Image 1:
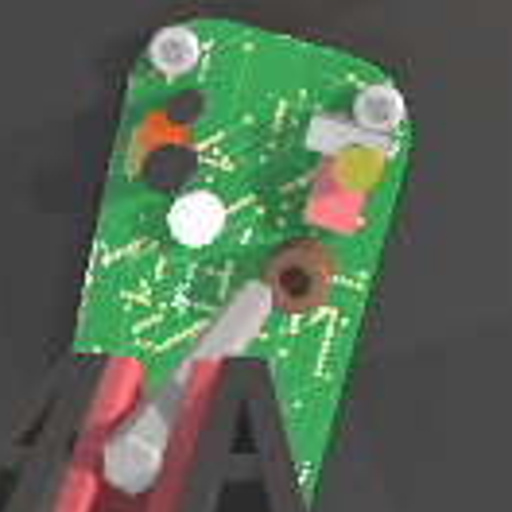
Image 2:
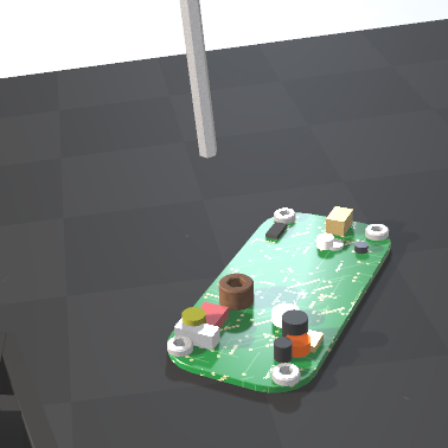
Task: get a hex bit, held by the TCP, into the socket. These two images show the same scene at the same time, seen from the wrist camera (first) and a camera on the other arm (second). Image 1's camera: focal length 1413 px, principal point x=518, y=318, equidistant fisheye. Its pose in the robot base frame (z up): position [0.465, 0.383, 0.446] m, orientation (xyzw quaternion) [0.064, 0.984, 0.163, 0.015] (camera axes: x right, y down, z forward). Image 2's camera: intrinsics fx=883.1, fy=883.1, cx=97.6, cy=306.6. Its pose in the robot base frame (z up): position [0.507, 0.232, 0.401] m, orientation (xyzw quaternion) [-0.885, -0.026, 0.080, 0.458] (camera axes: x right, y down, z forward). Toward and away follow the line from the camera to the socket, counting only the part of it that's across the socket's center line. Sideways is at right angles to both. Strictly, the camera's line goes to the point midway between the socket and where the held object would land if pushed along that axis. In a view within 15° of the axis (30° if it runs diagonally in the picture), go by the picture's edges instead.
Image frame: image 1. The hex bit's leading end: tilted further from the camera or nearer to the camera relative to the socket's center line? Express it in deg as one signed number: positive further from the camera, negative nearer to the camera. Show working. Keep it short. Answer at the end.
If it were straight, the hex bit would be seen about 21° from end-on
It's seen about 14° from end-on
Its back end leans 21 - 14 = 7° nearer to the camera, so its leading end points further from the camera
Final answer: 7
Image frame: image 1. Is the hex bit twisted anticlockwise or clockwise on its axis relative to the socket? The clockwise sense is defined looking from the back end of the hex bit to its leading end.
Anticlockwise
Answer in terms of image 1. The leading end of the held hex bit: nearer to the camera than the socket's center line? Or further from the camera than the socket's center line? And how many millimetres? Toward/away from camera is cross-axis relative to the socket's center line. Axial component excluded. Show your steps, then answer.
Image 1: leading end at x=254, y=298, socket at x=292, y=282
Image 2: leading end at x=208, y=153, socket at x=236, y=282
Let g be the gap along the axis, d the offset away from image 1's camera, and s the offset to the right in image 1
s ≈ -3.1 mm
In image 1 it looks 3.3 mm out along the axis: 0.34 g + 0.94 d + 0.02 s = 3.3
In image 2 it looks 30.4 mm out along the axis: 0.83 g + 0.43 d + 0.35 s = 30.4
Solving: g = 44.4 mm, d = -12.5 mm
Final answer: Nearer, 12.5 mm
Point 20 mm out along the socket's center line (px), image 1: x=267, y=331
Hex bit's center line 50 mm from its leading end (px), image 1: x=149, y=438
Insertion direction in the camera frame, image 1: [0.01, -0.32, 0.95]
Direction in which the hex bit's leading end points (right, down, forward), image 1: [-0.03, -0.21, 0.98]
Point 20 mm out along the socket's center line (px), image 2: x=233, y=218
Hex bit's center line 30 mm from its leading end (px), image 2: x=193, y=33
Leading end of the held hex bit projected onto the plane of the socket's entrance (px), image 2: x=216, y=307
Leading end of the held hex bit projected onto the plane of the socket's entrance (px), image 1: x=315, y=195
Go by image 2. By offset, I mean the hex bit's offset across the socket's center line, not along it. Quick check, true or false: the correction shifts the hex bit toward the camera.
False
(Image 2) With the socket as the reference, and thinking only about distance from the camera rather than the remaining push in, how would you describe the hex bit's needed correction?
Further from the camera
